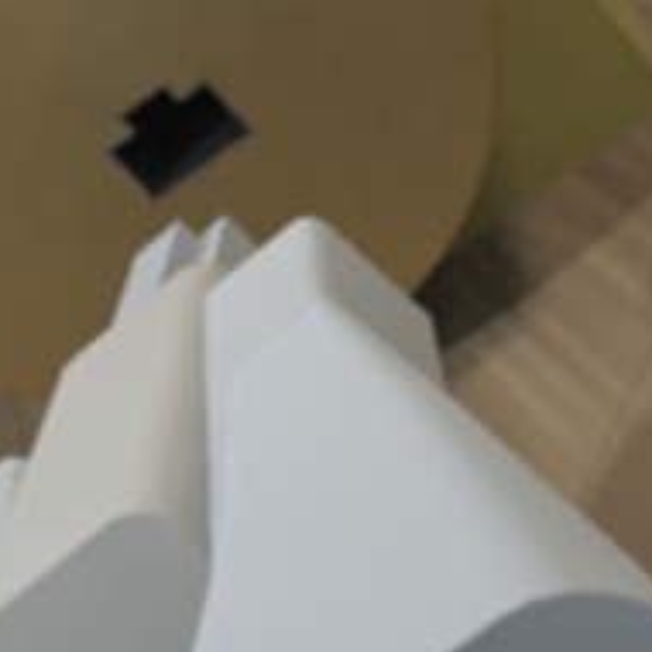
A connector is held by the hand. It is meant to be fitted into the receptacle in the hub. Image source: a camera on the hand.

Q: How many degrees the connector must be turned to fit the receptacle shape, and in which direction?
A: 5° clockwise
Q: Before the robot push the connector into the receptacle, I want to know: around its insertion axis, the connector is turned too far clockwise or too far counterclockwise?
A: Too far counterclockwise
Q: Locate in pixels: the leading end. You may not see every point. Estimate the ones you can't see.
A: (203, 282)
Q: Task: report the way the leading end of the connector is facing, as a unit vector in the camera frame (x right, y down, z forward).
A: [0.13, -0.25, 0.96]
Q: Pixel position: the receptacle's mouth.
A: (179, 141)
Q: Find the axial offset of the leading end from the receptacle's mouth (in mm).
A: 26.0
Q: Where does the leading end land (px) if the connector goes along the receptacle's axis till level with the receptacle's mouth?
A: (199, 128)
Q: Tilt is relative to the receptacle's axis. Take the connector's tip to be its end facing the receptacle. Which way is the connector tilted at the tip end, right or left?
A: Right
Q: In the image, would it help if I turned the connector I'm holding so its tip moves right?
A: No
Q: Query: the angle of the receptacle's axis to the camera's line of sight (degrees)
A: 30
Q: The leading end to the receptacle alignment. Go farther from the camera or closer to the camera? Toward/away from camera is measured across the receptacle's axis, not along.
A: farther
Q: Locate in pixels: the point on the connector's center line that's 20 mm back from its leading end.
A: (171, 401)
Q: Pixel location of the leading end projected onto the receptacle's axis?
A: (181, 297)
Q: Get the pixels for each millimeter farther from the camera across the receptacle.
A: 9.0
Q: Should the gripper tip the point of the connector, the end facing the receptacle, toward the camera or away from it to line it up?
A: Toward the camera
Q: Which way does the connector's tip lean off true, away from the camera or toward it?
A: Away
